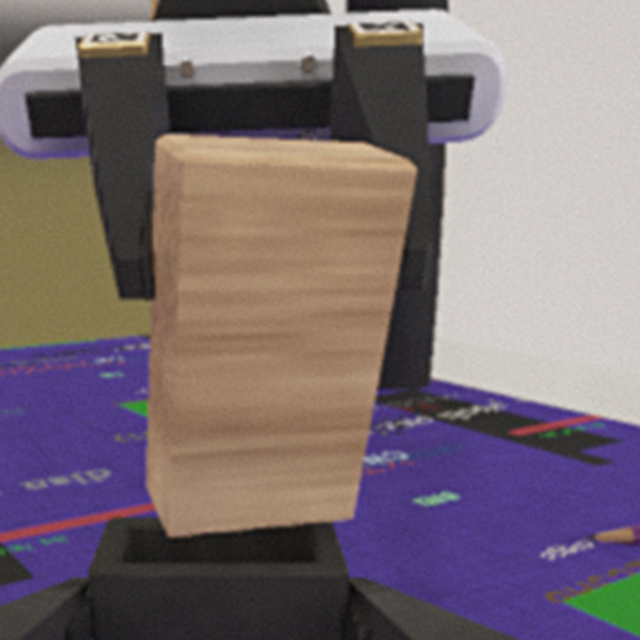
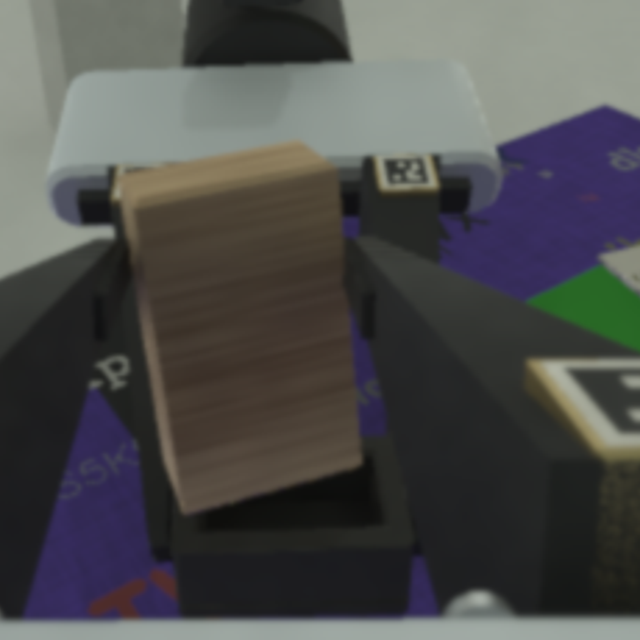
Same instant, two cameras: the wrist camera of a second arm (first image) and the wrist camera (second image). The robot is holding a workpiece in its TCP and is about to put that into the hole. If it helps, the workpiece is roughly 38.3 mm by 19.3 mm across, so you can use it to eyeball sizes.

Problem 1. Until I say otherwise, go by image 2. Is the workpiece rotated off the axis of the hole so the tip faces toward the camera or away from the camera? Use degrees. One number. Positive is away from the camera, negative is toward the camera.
-11
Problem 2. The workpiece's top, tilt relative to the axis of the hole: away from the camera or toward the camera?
away
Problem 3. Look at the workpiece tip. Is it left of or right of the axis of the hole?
left
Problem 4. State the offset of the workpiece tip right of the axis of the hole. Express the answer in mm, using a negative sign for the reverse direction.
-5.9
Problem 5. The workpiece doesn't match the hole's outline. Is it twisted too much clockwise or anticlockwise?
anticlockwise
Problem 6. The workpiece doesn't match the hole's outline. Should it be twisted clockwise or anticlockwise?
clockwise
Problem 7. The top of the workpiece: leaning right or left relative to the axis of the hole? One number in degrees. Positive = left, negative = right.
4
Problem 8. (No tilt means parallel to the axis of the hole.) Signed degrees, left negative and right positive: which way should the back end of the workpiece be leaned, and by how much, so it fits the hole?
+4°
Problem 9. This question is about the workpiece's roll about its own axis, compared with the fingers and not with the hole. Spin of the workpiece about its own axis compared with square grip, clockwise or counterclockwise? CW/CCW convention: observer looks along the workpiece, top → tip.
counterclockwise
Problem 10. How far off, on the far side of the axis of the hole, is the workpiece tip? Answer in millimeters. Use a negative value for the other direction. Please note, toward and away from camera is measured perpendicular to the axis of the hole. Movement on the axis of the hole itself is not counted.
-0.6
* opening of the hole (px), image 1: (219, 542)
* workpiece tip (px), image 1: (247, 506)
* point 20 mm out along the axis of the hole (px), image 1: (218, 449)
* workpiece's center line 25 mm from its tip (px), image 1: (259, 393)
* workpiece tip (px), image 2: (261, 467)
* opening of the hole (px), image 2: (289, 489)
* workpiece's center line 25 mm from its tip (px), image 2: (248, 364)
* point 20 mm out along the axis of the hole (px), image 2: (288, 422)
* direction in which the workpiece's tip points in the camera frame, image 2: [0.11, 0.93, 0.34]
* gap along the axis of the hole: 7.7 mm
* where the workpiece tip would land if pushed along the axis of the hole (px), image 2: (262, 492)
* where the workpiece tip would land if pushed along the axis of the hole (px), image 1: (247, 541)
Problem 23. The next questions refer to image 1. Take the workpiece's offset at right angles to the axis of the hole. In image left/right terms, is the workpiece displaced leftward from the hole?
No
